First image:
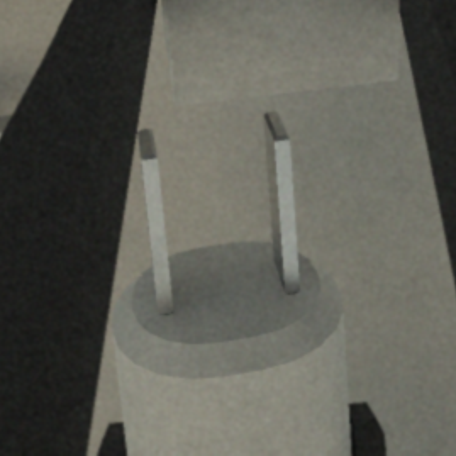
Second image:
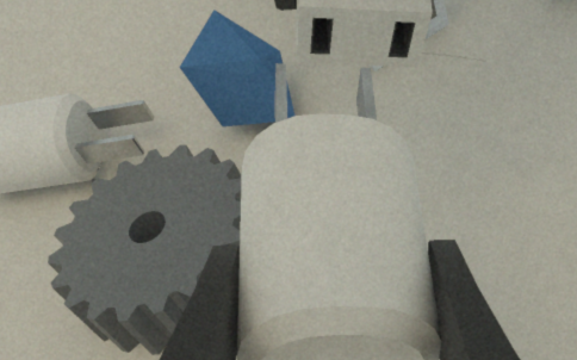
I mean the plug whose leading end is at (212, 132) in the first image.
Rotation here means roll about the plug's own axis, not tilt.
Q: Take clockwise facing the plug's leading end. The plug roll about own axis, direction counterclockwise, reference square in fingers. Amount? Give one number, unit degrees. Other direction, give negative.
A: 6

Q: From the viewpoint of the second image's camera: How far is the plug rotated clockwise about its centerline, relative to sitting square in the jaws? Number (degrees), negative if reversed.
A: 6

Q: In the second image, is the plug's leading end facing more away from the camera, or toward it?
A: away

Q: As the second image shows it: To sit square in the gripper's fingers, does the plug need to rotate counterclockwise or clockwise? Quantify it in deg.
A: 6° counterclockwise

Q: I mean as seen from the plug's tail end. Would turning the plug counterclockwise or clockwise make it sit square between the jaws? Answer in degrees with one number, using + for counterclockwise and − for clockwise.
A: 6
